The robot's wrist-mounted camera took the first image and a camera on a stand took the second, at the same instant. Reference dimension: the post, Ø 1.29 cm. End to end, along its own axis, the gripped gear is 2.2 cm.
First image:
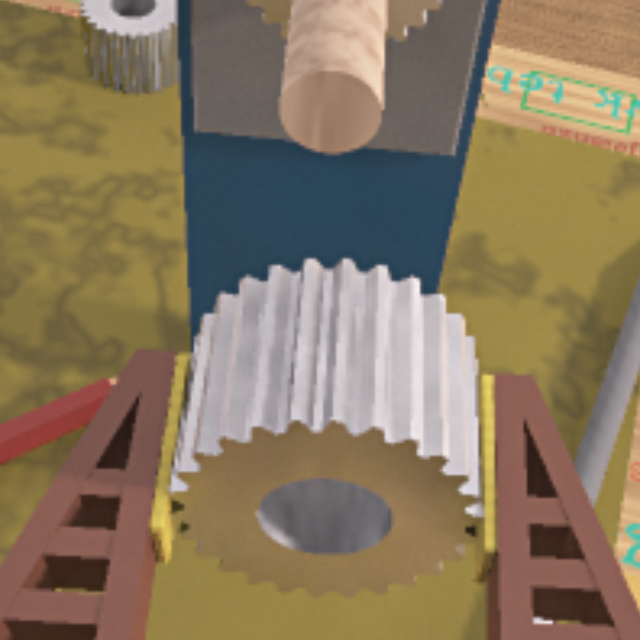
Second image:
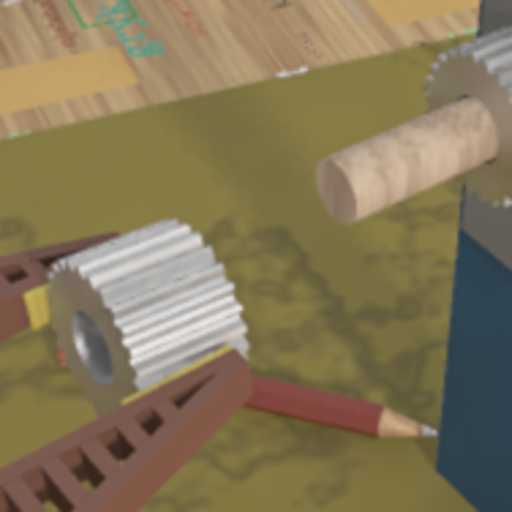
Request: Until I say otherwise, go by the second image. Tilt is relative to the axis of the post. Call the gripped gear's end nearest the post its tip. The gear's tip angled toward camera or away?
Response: away

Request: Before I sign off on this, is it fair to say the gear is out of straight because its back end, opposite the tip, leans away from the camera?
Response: No

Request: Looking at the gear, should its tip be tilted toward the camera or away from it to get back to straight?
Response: toward

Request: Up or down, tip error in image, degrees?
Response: Down 2°

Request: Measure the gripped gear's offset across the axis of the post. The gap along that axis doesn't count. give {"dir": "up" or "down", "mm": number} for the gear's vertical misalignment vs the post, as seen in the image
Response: {"dir": "down", "mm": 8.3}

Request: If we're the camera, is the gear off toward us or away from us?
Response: away from us

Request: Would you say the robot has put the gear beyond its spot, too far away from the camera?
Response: Yes
